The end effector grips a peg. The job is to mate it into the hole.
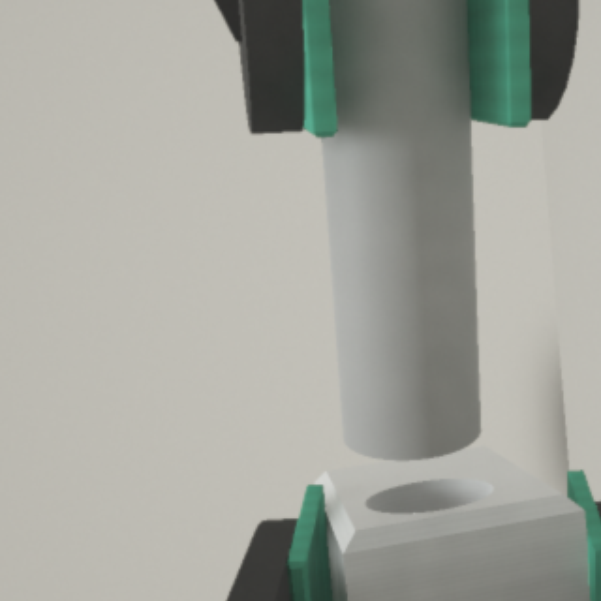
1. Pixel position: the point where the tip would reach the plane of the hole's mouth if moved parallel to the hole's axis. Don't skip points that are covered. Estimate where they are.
(421, 517)

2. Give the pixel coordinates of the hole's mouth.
(429, 494)

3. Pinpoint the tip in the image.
(412, 431)

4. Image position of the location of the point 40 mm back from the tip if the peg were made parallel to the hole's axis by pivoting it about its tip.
(372, 53)

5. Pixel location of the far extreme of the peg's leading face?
(411, 406)

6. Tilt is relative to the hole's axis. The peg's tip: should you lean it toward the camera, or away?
toward

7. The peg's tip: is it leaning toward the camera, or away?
away

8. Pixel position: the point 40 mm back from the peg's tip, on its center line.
(391, 39)

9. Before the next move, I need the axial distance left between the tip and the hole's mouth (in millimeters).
9 mm

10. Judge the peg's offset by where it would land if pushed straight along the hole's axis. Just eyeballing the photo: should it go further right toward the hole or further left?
It should go further right.

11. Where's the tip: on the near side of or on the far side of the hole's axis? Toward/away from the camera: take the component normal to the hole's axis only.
Near side

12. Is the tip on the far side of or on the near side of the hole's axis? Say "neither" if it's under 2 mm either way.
Near side

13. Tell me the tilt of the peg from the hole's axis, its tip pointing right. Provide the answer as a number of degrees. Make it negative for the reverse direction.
-3

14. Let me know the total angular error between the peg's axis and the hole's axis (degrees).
13°
